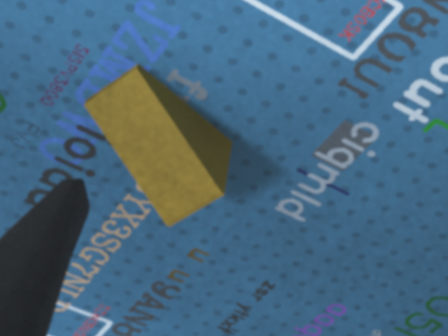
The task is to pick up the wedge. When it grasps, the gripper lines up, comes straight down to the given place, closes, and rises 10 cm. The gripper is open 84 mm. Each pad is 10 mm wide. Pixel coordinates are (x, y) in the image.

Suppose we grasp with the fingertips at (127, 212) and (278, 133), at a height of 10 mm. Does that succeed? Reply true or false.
true
